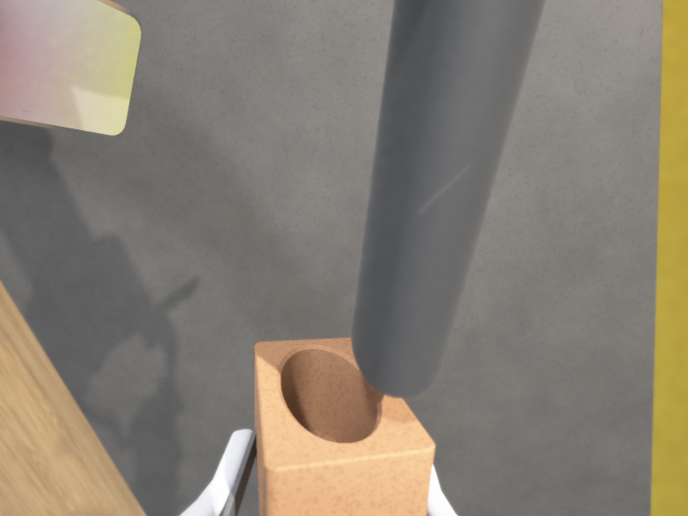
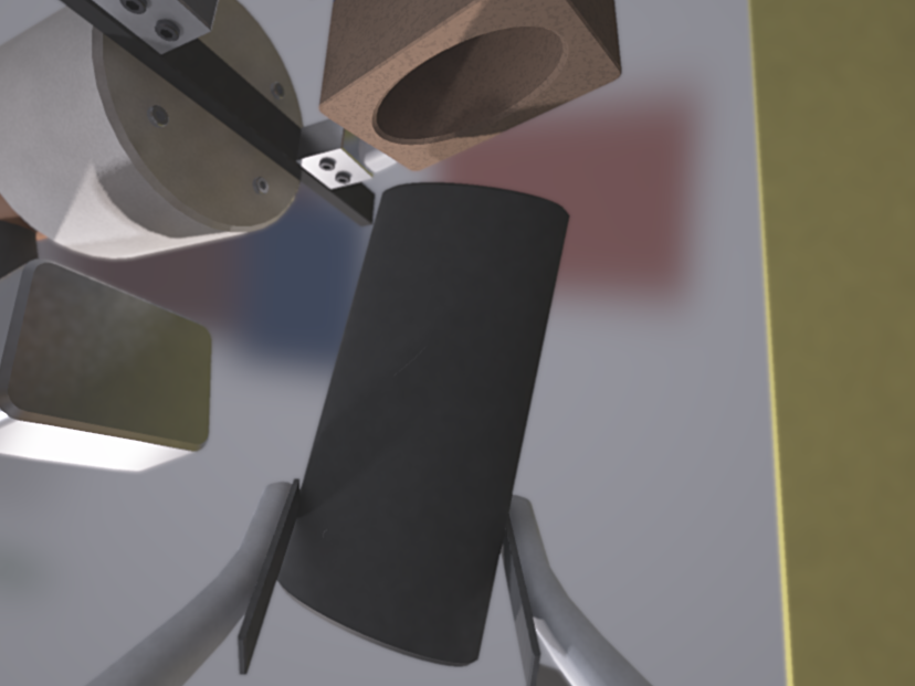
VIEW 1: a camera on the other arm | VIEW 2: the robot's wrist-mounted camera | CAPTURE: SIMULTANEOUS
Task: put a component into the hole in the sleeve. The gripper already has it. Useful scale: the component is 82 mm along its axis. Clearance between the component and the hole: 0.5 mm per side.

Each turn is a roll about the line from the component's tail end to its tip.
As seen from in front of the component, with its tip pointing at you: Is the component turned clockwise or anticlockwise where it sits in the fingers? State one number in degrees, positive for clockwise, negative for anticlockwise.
23
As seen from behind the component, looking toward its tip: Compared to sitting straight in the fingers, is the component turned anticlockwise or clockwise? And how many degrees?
23 degrees anticlockwise
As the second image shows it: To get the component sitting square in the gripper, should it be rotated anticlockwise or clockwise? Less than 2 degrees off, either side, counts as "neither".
Clockwise
